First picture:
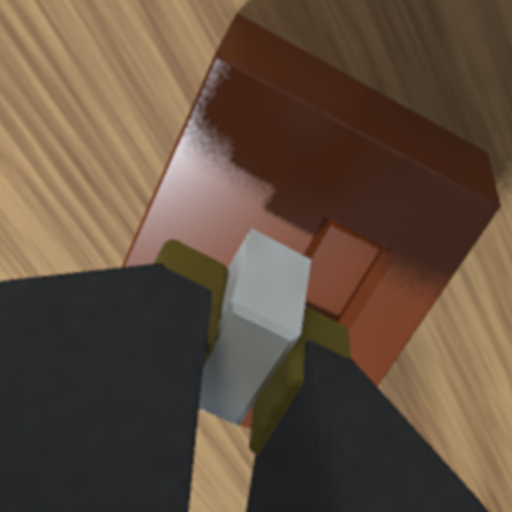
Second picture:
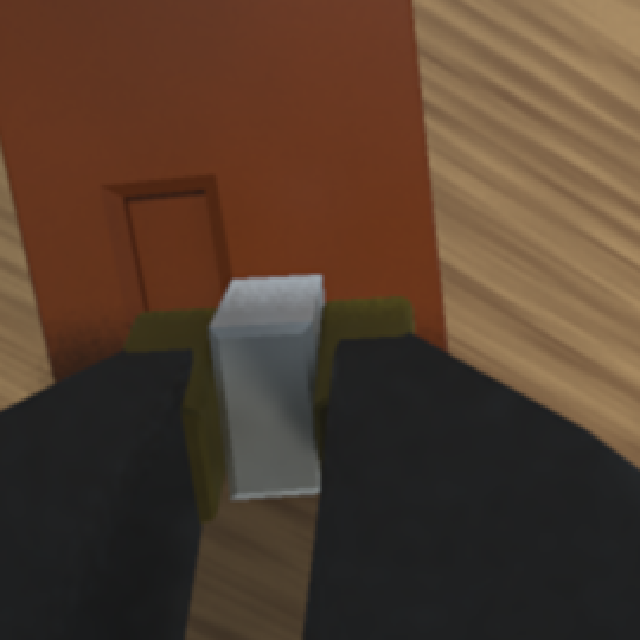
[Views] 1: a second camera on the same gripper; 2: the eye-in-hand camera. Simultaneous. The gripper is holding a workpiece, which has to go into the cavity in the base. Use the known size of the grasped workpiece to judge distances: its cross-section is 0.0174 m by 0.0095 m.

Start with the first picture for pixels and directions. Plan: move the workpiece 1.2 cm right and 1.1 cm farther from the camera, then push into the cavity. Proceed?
Not yet. Roll the workpiece 2.7° counterclockwise, as seen from its rear end. Then make that move, and guide it straight in.
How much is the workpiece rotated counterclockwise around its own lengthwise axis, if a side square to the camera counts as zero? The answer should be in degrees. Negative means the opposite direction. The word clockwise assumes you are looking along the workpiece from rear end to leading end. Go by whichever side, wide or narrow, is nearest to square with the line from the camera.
-15.5
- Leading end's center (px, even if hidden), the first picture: [254, 286]
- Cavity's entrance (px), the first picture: [332, 284]
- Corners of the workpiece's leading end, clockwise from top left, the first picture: [254, 232], [303, 258], [254, 335], [207, 312]
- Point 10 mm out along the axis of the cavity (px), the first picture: [329, 314]
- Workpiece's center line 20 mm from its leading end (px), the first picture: [235, 364]
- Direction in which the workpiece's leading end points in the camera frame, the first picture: [-0.02, -0.58, 0.81]
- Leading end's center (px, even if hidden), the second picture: [285, 352]
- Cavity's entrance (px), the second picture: [173, 267]
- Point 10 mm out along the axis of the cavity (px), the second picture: [160, 285]
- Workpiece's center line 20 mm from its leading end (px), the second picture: [270, 410]
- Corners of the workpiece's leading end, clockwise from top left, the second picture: [242, 285], [314, 281], [327, 415], [258, 420]
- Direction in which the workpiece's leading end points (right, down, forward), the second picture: [-0.09, -0.34, 0.94]
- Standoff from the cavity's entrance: 2.3 cm
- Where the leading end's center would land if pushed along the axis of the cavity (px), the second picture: [298, 302]
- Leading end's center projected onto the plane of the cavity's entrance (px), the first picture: [270, 218]
